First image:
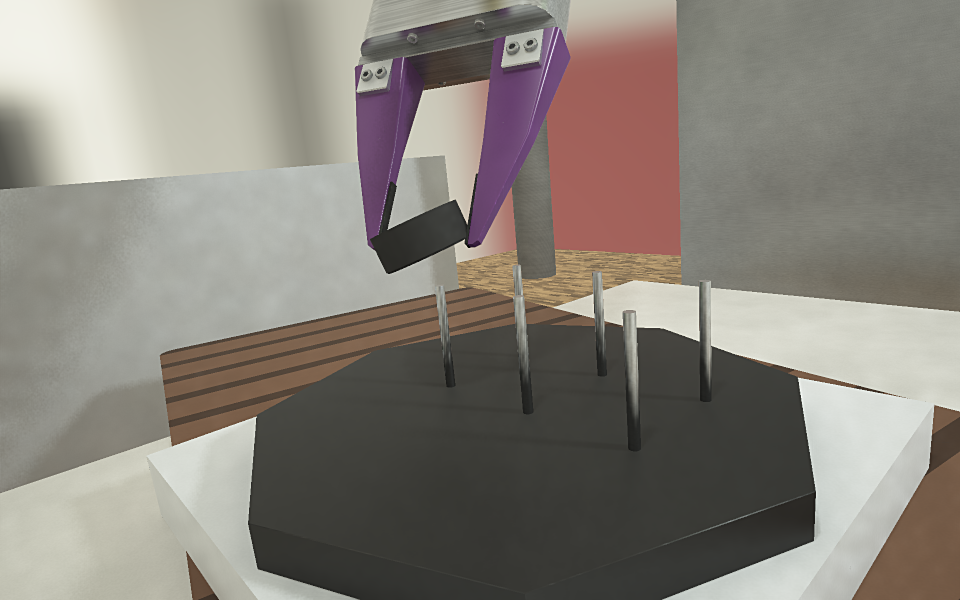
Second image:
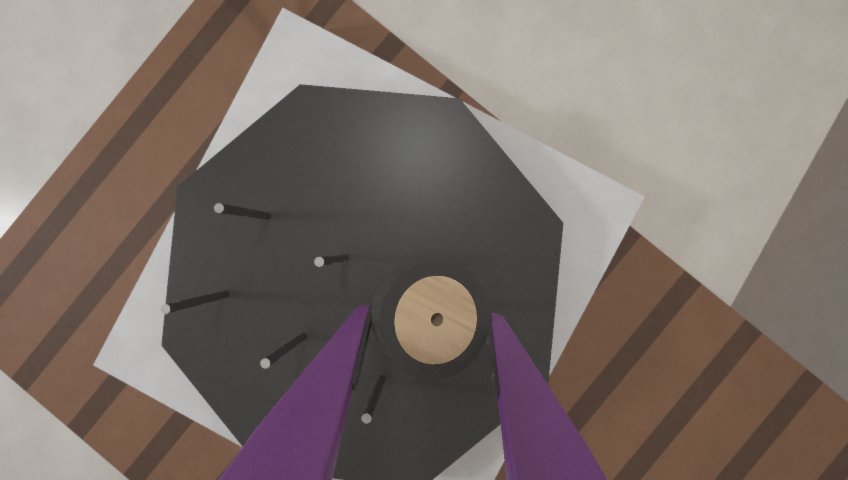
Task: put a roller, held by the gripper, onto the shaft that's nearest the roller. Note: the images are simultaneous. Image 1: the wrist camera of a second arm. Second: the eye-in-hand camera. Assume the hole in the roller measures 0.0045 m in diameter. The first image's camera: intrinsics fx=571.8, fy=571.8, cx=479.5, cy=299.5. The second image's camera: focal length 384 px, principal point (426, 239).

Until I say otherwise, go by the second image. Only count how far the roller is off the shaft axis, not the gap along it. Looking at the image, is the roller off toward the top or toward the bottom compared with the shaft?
It's off toward the top of the image.
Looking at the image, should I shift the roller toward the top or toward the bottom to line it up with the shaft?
Shift it toward the bottom of the image.
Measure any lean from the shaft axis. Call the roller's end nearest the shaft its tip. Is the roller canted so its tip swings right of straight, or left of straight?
Left
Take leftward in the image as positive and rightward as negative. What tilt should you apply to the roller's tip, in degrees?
-19.3°
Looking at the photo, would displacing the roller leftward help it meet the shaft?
Yes
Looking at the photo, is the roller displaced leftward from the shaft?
No
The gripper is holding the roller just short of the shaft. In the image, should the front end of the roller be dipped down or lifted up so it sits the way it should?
up
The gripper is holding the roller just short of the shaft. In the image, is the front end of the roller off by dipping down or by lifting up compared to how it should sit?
down
